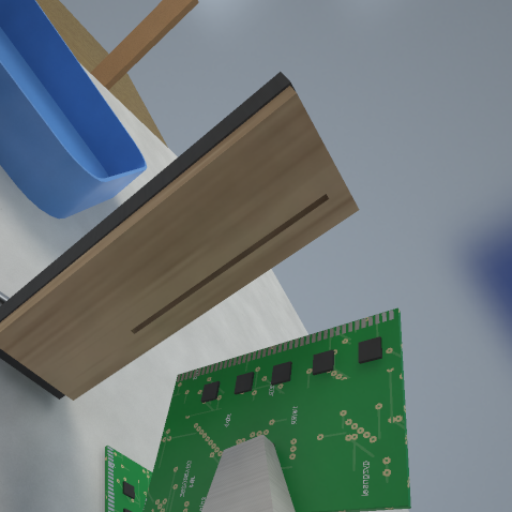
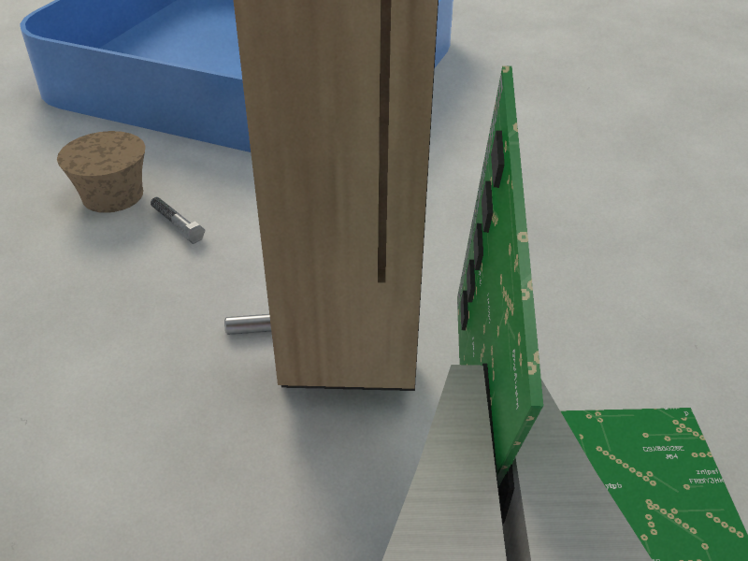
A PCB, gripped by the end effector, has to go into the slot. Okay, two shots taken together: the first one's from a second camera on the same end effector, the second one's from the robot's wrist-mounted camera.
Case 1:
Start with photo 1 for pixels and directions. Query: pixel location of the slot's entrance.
(221, 270)
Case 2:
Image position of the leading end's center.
(272, 347)
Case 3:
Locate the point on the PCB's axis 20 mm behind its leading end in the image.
(266, 395)
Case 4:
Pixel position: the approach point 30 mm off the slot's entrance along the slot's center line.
(233, 320)
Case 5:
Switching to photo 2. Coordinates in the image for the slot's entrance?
(383, 152)
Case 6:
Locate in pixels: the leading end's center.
(478, 206)
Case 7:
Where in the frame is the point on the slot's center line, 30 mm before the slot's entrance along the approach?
(380, 226)
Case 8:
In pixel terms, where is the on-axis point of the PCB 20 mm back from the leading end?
(483, 288)
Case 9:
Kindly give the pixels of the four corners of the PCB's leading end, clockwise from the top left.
(500, 73), (510, 73), (463, 294), (457, 293)
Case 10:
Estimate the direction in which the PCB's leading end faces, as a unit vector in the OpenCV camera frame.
[0.02, -0.87, 0.49]
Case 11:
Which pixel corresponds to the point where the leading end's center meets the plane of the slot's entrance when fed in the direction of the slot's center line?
(470, 144)
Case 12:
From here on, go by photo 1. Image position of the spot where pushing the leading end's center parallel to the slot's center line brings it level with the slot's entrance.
(258, 303)
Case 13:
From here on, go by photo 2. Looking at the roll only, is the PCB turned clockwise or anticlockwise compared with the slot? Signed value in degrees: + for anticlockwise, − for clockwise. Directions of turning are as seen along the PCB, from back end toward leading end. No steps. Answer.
0
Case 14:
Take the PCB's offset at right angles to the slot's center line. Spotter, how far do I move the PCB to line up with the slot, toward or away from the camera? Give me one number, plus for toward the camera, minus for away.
-1.0 mm
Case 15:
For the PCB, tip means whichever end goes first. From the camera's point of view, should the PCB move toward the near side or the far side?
Toward the far side.
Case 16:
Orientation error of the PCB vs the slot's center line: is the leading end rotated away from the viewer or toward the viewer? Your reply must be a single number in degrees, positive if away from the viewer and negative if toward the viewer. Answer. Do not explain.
-20
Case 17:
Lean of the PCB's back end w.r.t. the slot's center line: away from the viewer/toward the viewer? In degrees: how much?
20° away
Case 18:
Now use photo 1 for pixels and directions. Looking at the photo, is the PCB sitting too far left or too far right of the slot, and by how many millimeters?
Too far right, 9.7 mm
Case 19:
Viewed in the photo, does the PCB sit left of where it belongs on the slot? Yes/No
No
